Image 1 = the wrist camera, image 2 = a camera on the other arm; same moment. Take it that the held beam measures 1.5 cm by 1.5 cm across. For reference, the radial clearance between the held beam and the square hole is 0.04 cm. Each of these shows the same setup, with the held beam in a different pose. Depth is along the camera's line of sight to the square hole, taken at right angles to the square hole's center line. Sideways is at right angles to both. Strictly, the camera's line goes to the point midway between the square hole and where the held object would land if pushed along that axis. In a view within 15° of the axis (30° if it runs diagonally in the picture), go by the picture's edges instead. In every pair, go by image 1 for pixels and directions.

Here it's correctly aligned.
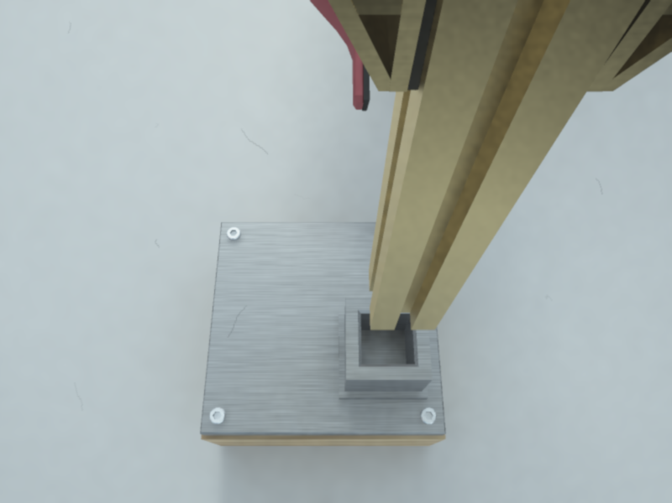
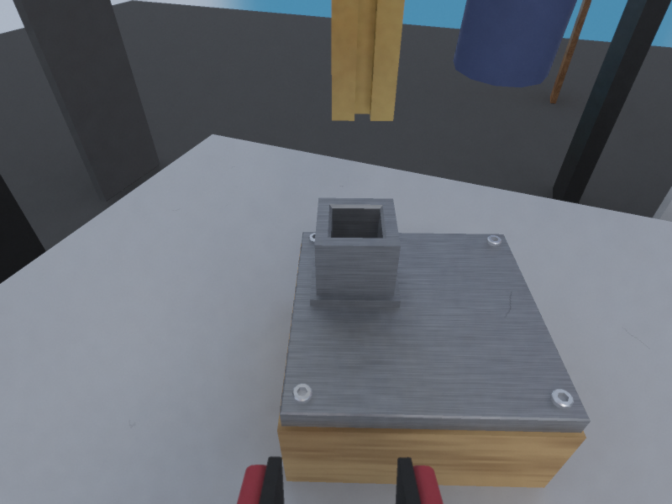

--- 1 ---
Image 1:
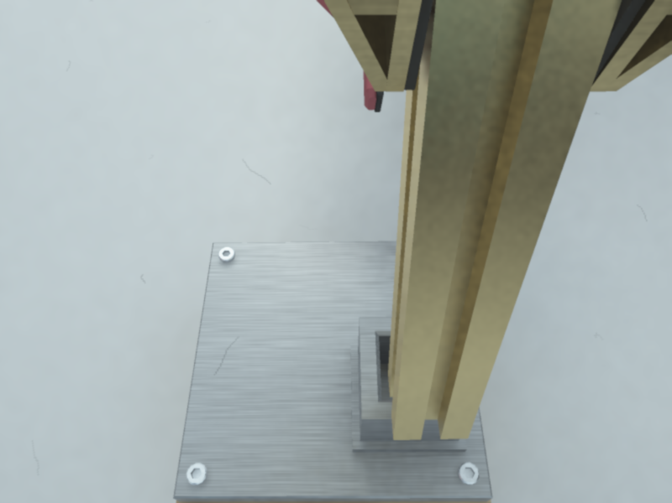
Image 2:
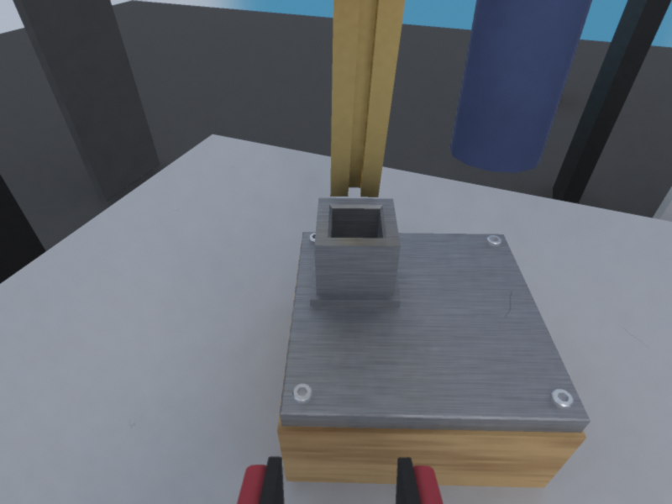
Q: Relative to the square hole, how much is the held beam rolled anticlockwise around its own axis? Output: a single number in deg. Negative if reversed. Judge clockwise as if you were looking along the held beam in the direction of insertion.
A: 1

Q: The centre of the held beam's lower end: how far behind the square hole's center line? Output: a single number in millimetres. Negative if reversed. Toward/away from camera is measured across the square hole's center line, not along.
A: -10

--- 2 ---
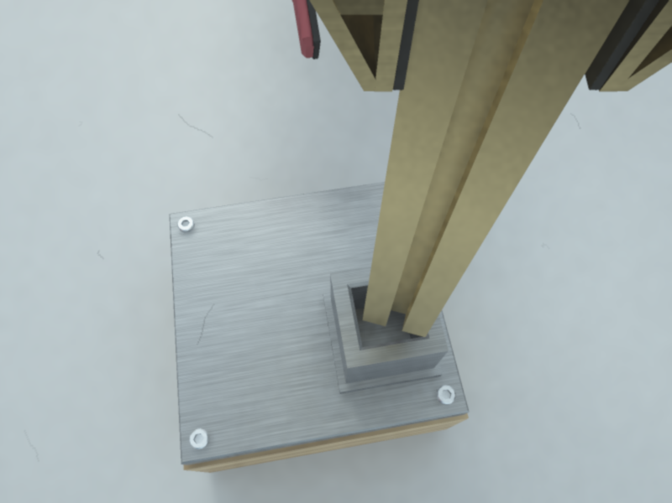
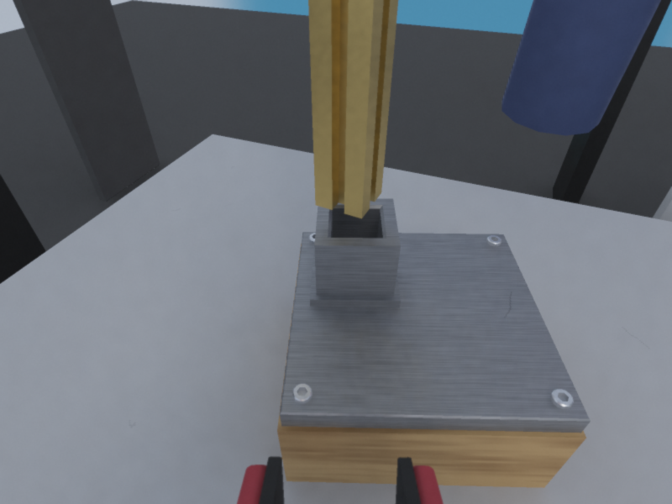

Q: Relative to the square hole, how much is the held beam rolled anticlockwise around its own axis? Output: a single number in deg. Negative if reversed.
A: -26

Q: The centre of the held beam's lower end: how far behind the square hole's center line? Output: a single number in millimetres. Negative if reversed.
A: 1

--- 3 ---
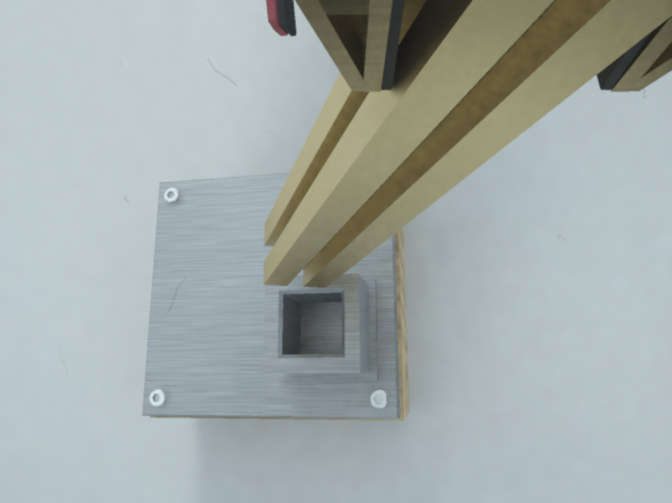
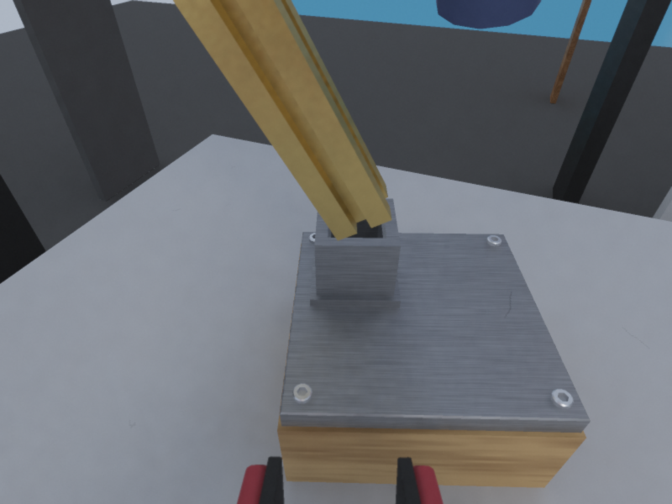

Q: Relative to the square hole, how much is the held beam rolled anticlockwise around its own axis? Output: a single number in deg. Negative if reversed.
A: 1

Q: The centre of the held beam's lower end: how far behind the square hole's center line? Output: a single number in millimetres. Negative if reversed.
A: 9

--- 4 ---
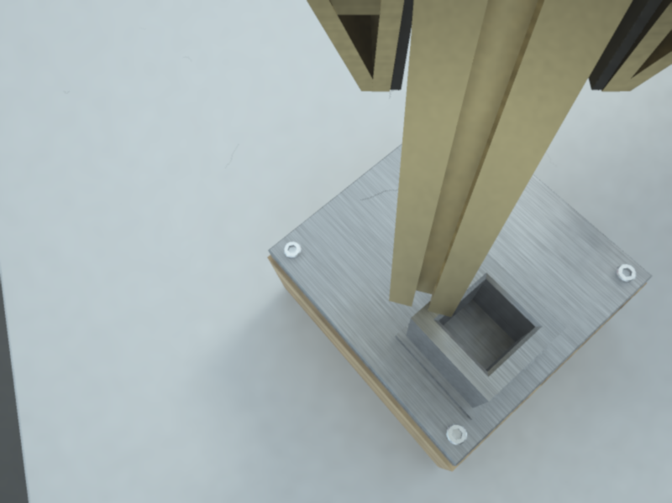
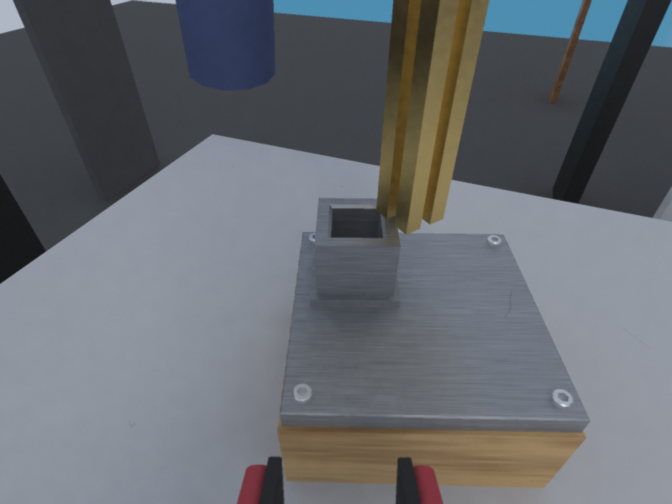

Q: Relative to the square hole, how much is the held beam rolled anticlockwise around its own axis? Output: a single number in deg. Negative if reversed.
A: 33

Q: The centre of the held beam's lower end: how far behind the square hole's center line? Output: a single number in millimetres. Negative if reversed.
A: 2

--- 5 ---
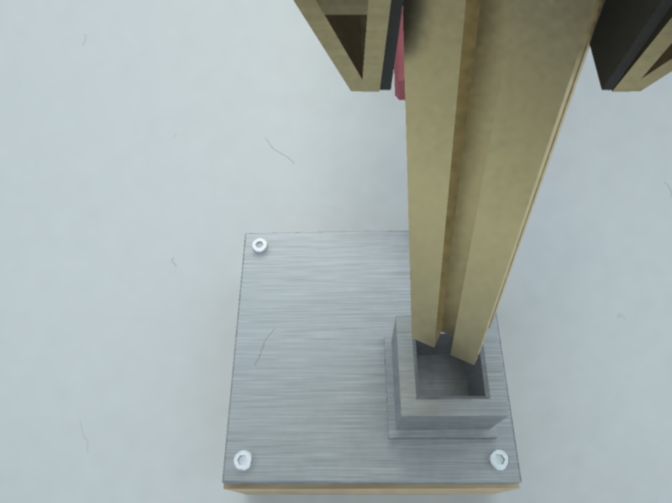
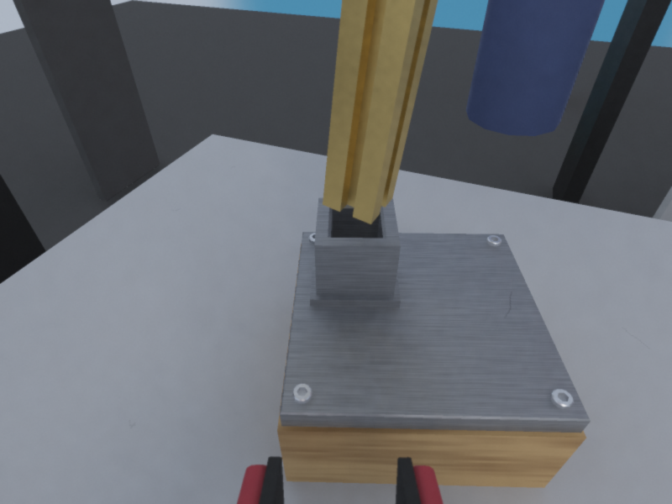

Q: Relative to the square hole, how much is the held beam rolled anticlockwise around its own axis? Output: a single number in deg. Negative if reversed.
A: -28

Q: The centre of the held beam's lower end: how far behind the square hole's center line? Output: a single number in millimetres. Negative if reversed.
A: 5
